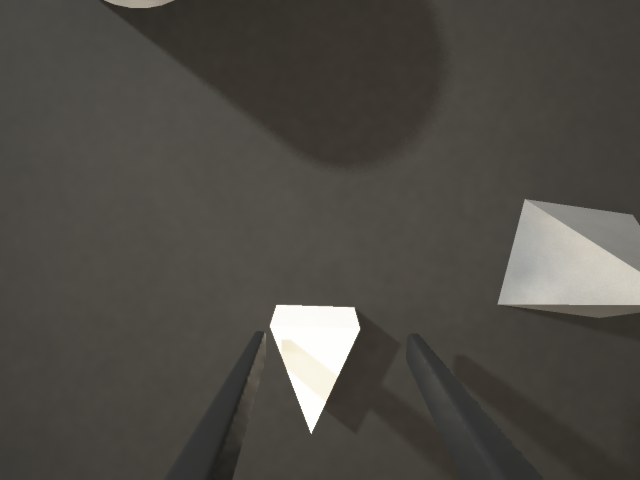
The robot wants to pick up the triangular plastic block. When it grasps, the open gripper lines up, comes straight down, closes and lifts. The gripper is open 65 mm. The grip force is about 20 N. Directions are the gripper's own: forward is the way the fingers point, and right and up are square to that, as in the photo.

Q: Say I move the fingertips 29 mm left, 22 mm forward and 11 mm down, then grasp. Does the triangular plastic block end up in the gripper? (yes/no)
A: no

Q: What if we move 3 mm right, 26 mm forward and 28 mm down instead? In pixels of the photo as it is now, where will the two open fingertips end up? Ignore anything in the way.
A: (278, 367) and (395, 369)

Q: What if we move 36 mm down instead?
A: (266, 412) and (401, 414)

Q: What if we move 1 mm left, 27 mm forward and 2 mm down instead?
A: (271, 323) and (391, 325)

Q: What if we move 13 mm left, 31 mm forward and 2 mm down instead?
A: (250, 319) and (367, 321)
